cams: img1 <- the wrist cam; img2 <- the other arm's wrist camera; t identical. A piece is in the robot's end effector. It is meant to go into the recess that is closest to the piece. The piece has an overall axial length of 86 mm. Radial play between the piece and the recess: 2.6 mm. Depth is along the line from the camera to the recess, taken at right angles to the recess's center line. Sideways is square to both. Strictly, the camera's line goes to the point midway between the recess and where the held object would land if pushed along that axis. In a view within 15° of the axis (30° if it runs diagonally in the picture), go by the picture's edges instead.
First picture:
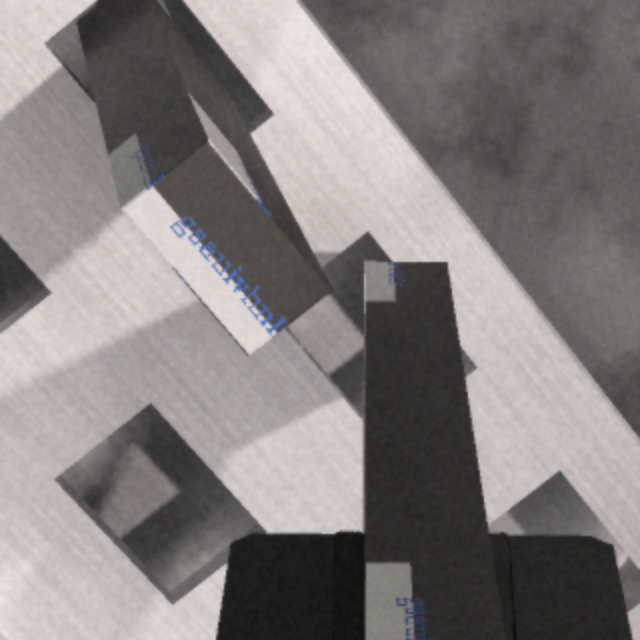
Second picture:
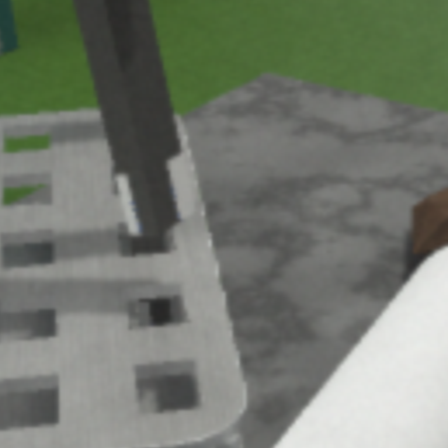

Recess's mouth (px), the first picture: (374, 339)
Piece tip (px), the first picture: (404, 334)
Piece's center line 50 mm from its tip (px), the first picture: (418, 539)
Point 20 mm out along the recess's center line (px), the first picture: (412, 407)
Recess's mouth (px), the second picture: (156, 305)
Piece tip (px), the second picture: (163, 223)
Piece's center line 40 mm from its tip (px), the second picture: (120, 40)
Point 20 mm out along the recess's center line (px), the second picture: (147, 222)
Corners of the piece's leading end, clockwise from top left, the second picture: (130, 235), (167, 211), (195, 212), (159, 236)
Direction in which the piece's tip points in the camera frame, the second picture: [0.16, 0.86, 0.48]
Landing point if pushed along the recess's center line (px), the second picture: (170, 292)
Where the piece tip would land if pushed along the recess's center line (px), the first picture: (372, 281)

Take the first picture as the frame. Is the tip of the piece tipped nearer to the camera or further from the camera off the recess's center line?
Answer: Further

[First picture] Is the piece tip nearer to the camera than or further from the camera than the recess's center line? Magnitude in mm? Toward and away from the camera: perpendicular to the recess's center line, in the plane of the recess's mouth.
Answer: Nearer, 6 mm

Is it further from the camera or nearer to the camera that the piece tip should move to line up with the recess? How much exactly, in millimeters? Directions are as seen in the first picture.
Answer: Further, 6 mm

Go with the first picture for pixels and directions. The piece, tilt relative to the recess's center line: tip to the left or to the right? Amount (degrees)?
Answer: Right, 8°

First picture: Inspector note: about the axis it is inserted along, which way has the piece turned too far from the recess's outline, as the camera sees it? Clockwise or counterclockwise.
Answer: clockwise

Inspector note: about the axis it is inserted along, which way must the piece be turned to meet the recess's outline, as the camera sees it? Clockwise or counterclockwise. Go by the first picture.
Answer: counterclockwise
